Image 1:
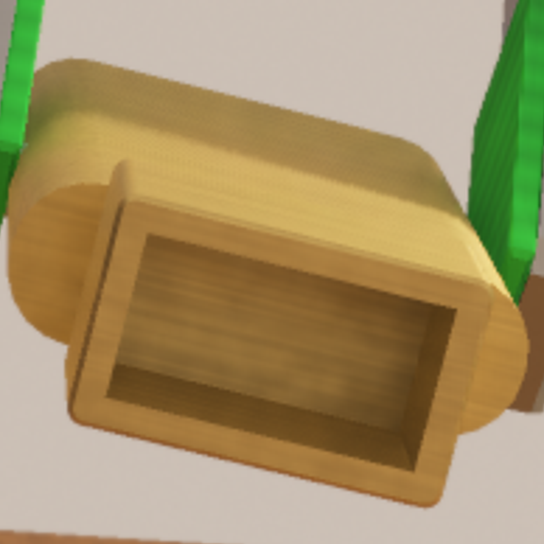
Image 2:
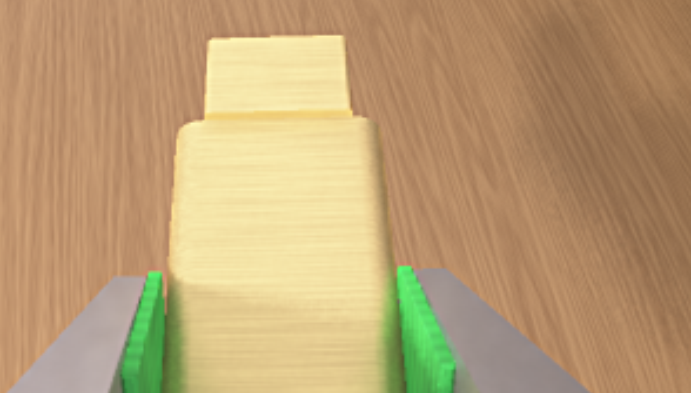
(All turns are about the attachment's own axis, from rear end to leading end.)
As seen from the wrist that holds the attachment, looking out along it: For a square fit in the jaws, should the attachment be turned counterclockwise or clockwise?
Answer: Clockwise
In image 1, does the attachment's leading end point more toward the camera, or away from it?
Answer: Toward
